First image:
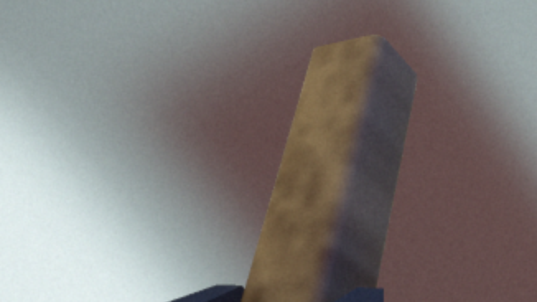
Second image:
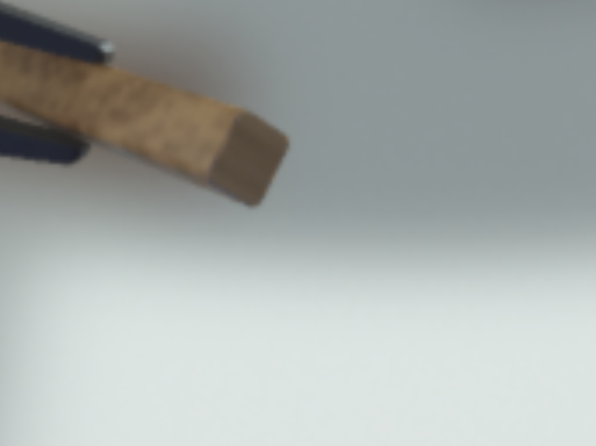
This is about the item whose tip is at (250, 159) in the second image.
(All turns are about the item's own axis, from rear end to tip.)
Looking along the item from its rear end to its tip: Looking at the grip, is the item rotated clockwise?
no
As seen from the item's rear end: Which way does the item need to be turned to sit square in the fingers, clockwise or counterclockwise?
clockwise
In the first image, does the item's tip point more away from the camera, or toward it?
away
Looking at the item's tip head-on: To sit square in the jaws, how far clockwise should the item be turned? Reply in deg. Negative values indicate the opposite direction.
-18
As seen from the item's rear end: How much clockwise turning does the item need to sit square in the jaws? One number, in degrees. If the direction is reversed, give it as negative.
+18
